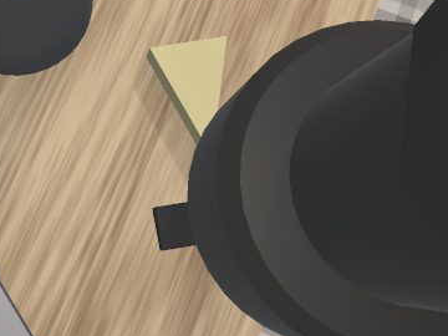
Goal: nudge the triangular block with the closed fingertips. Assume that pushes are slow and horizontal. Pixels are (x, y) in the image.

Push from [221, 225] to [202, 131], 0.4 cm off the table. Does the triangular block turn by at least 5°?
No.
